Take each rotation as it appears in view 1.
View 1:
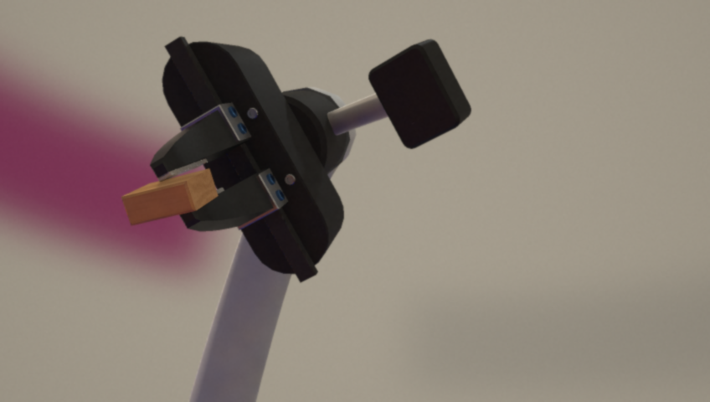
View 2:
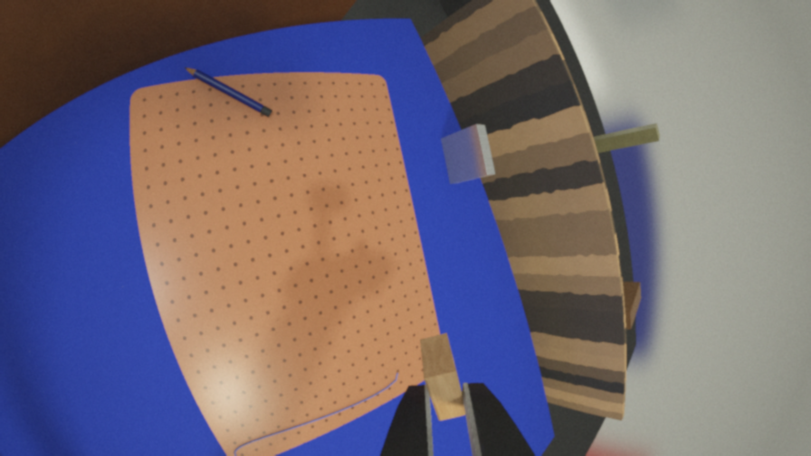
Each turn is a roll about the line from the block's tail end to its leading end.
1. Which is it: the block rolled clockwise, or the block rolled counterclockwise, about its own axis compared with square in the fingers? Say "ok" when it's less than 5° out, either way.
Clockwise
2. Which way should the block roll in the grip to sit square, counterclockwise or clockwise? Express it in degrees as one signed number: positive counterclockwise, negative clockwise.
15
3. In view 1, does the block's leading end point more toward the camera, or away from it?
Toward
